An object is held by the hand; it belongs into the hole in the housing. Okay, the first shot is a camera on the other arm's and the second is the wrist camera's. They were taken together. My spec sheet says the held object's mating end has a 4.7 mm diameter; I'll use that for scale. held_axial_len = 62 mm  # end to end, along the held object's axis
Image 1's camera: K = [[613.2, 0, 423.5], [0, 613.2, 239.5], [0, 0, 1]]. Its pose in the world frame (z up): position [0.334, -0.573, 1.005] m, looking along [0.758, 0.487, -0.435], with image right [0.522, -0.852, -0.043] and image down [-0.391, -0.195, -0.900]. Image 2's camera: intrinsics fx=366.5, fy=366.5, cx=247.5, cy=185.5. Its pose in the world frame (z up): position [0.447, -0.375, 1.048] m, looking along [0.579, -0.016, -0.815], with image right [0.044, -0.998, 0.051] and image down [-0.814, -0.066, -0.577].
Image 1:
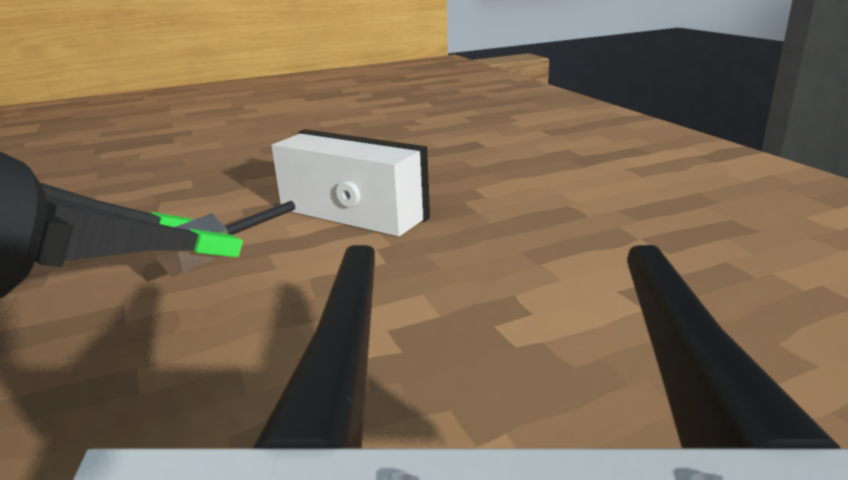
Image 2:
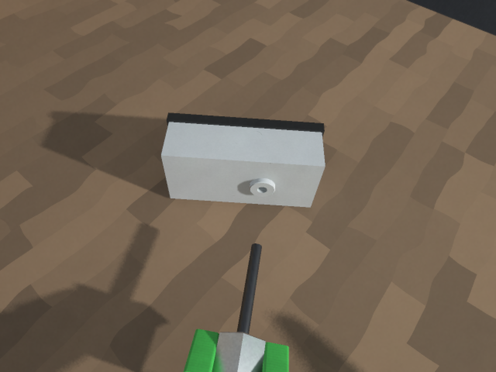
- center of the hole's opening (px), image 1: [346, 195]
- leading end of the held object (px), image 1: [292, 205]
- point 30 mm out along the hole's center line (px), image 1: [306, 216]
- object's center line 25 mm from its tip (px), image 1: [246, 223]
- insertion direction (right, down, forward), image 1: [0.52, -0.39, 0.76]
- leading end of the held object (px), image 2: [256, 246]
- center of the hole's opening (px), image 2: [262, 190]
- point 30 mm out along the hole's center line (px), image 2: [260, 242]
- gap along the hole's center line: 35.7 mm
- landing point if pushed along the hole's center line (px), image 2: [258, 181]
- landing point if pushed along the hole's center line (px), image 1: [341, 180]

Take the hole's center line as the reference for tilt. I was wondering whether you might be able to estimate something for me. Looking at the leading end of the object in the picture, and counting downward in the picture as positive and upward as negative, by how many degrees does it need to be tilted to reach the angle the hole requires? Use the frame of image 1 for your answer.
-5°

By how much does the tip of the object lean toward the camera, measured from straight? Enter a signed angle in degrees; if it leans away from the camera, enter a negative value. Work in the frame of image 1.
5°

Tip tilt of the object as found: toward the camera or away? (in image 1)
As found, the tip is tilted 5° toward the camera.
